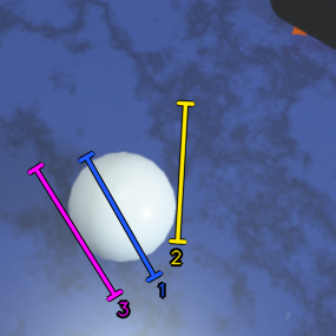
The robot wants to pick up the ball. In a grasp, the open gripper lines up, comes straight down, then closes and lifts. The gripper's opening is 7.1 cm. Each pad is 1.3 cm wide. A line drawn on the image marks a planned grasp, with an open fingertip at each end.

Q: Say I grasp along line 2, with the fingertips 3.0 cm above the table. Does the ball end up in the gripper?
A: No
